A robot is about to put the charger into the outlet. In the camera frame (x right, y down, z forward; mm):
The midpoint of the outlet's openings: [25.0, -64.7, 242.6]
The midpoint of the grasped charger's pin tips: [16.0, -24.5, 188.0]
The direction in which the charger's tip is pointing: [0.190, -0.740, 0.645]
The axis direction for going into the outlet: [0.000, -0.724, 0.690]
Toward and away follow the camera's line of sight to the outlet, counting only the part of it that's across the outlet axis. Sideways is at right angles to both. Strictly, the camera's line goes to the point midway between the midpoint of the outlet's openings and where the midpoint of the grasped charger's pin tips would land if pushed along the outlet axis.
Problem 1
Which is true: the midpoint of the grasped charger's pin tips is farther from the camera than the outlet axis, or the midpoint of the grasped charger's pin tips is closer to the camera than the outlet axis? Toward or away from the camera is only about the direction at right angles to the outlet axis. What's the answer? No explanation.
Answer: Closer

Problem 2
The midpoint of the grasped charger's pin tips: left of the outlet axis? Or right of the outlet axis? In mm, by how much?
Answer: Left, 7.0 mm

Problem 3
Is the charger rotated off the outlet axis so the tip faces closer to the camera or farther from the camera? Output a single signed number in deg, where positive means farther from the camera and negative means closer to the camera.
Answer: -0.7

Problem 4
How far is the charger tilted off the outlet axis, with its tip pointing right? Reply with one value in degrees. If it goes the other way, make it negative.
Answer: 11.2
